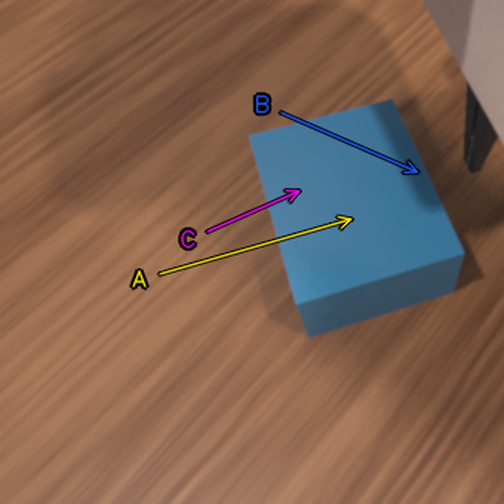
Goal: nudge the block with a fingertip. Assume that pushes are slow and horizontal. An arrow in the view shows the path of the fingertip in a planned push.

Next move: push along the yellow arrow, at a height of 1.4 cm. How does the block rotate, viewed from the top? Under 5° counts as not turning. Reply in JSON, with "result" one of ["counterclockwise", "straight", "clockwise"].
{"result": "straight"}
